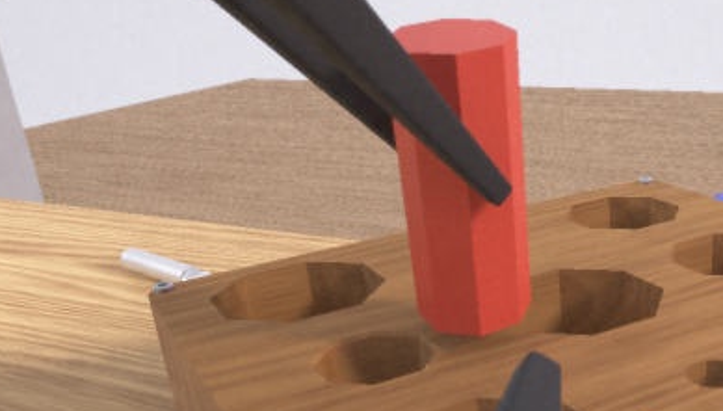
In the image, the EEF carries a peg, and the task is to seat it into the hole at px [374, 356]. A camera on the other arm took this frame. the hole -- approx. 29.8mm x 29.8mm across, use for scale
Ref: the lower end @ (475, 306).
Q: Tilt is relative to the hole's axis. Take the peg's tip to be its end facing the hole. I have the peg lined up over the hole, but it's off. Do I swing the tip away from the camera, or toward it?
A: Toward the camera.
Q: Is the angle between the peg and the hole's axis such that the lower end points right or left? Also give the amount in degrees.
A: 0°
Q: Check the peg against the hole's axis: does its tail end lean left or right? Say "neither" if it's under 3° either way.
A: neither
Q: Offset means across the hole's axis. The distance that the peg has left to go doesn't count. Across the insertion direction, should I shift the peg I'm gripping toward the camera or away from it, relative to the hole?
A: I should shift it toward the camera.
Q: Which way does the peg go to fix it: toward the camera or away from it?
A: Toward the camera, 8 mm.
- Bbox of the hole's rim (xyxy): [314, 332, 433, 382]
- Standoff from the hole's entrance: 8 mm
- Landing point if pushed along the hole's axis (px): (477, 331)
